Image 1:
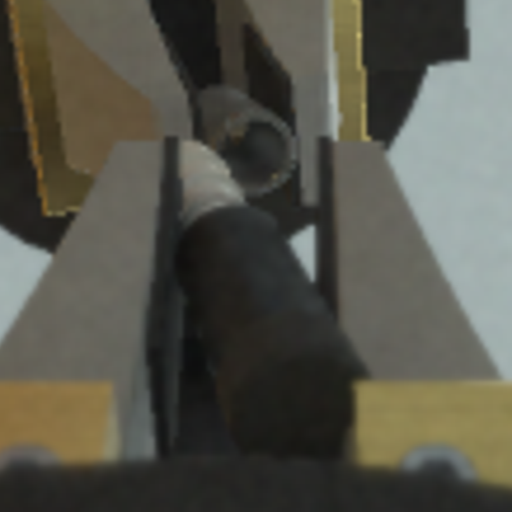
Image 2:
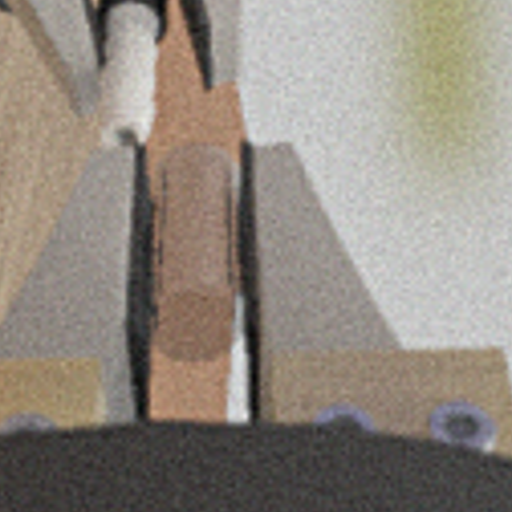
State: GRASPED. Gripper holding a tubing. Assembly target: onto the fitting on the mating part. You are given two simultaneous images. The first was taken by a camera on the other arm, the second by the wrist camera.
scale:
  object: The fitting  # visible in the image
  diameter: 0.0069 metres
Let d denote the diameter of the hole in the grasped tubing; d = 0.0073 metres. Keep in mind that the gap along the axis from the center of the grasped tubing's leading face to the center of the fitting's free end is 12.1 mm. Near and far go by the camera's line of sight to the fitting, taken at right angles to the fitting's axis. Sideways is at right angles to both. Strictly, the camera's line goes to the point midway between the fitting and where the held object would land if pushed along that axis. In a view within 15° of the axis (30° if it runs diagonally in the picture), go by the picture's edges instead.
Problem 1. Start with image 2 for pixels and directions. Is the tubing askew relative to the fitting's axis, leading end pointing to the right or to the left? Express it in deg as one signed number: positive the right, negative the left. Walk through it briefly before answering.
Leading end at (196, 178)
20 mm back along its center line: (194, 288)
If it were straight, that would be at (196, 314)
The difference has a component of 3.4 px to the left
At about 10.39 px/mm, that's 3.4 / 10.39 = 0.3 mm
Its tail end leans asin(0.3 / 20) = 1° that way, so its leading end points to the right
So: 1
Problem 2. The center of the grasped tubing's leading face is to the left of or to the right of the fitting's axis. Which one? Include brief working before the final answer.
Leading end at (196, 178), fitting at (123, 138)
Gap along the axis ≈ 12.1 mm
Pushed straight on, it lands at (196, 109)
Its miss has a component of 72.2 px to the right
Scale that way ≈ 8.54 px/mm
Offset = 72.2 / 8.54 = 8.5 mm
So: Right
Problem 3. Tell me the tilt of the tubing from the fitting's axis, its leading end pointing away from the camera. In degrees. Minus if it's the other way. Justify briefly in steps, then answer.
If it were straight, the tubing would be seen about 41° from end-on
It's seen about 32° from end-on
Its tail end leans 41 - 32 = 9° nearer to the camera, so its leading end points further from the camera
So: 9
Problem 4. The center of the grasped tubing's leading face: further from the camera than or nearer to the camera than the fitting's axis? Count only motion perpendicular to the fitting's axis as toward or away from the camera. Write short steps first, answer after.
Image 2: leading end at (196, 178), fitting at (123, 138)
Image 1: leading end at (254, 152), fitting at (188, 166)
Let g be the gap along the axis, d the offset away from image 2's camera, and s the offset to the right in image 2
s ≈ 8.5 mm
In image 2 it looks 3.8 mm out along the axis: 0.64 g + 0.77 d - 0.03 s = 3.8
In image 1 it looks -1.7 mm out along the axis: 0.35 g + 0.91 d - 0.2 s = -1.7
Solving: g = 11.8 mm, d = -4.5 mm
So: Nearer
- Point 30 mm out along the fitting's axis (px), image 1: (150, 86)
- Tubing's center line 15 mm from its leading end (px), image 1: (232, 133)
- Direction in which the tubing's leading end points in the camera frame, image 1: [0.20, 0.16, -0.97]
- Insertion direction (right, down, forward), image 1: [0.22, 0.32, -0.92]
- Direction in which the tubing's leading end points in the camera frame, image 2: [-0.01, -0.53, 0.85]
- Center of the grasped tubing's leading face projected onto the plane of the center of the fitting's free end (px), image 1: (277, 189)
